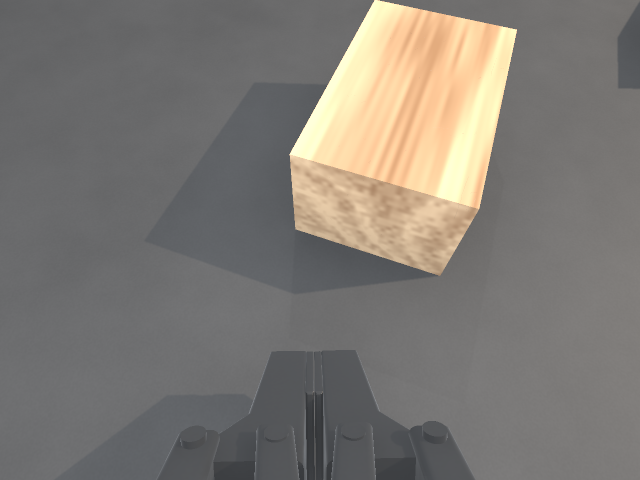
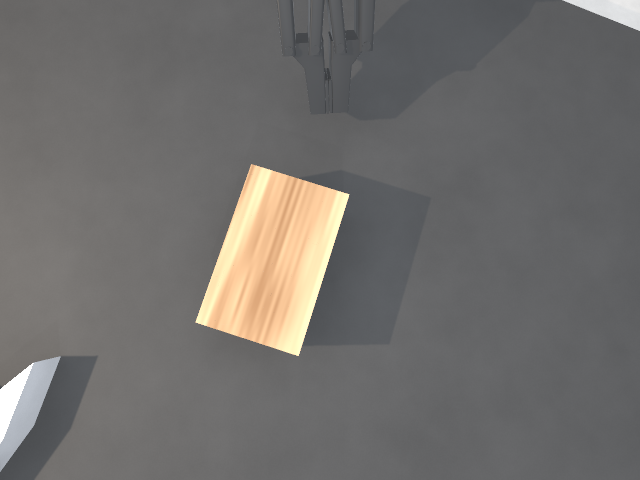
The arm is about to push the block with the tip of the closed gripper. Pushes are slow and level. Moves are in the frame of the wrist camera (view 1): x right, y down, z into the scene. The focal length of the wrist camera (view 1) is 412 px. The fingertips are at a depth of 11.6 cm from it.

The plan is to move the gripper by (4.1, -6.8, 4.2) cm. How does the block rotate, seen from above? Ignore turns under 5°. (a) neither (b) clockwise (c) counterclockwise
c

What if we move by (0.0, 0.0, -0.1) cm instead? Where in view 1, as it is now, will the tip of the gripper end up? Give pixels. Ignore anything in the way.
(314, 390)

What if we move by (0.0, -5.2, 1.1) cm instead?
(314, 209)
